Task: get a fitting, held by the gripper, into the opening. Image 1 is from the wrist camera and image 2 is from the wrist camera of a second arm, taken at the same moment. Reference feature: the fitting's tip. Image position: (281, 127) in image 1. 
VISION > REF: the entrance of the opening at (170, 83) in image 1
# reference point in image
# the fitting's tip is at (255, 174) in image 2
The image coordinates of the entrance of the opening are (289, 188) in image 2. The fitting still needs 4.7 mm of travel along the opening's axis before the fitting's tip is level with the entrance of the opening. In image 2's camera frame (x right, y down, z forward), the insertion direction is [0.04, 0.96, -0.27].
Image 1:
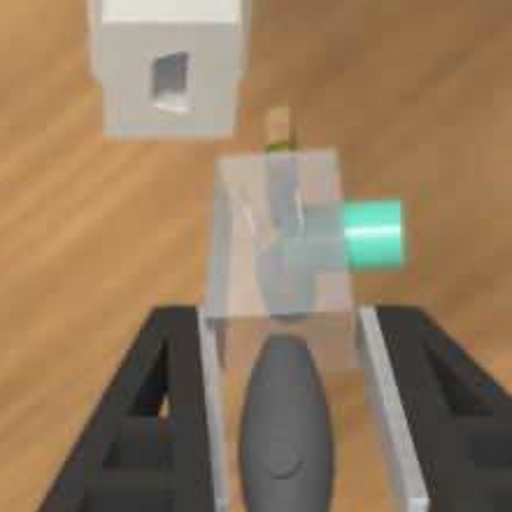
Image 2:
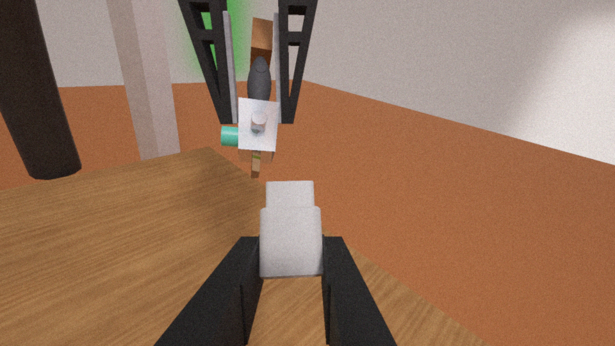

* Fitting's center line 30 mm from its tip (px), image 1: (285, 422)
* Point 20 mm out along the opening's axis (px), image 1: (172, 265)
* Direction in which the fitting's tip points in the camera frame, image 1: [0.02, -0.91, 0.42]
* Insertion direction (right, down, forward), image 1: [0.00, -0.89, 0.46]
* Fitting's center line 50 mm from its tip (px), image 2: (261, 46)
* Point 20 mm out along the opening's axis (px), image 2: (288, 128)
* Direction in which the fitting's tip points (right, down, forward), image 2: [0.02, 0.95, -0.32]
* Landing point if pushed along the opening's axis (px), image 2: (254, 189)
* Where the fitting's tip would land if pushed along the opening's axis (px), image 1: (279, 86)

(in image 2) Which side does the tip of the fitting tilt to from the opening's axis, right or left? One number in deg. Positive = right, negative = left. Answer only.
-1

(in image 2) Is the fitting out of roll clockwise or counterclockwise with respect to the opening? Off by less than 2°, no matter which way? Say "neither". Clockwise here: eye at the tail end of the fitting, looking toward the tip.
Counterclockwise

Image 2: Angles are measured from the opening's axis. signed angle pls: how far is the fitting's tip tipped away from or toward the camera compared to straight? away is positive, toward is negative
-3°
